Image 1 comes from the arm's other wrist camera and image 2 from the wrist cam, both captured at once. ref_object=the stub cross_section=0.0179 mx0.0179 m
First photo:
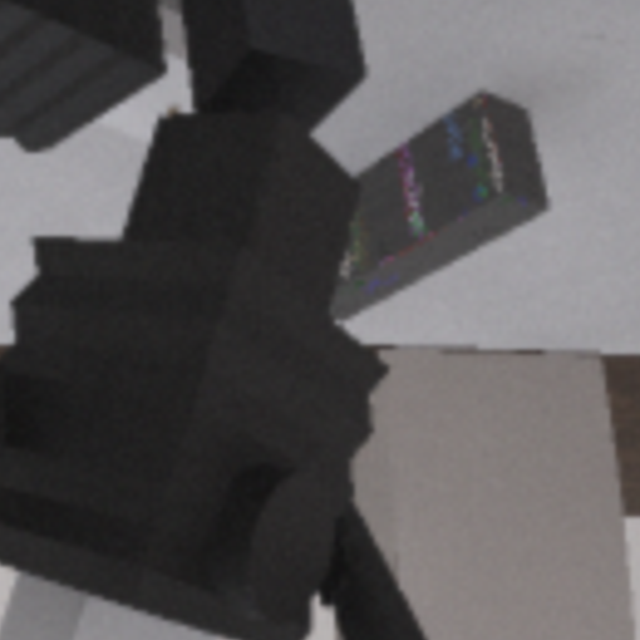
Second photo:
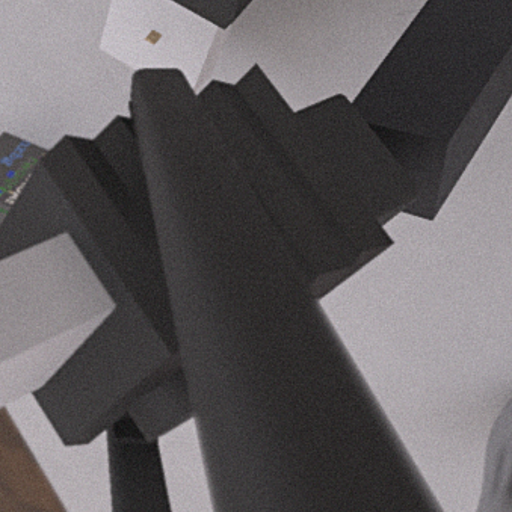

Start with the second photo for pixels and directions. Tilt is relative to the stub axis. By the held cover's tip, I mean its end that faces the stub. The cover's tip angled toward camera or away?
away
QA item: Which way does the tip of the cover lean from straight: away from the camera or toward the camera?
The tip leans 9° away from the camera.
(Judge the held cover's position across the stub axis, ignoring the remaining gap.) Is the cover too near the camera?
No
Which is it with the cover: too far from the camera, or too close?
Too far from the camera, 1.6 mm.
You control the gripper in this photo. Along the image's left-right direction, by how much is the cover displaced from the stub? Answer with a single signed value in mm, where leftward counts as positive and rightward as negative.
+5.6 mm
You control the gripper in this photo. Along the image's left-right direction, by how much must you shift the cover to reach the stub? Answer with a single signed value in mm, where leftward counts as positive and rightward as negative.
-5.6 mm
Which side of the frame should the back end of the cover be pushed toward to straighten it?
Right
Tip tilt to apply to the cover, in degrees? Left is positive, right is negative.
+20°
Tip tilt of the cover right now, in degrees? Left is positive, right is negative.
-20°
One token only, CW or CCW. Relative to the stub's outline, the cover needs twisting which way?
CCW
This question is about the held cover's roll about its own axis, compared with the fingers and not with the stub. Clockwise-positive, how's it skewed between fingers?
+30°
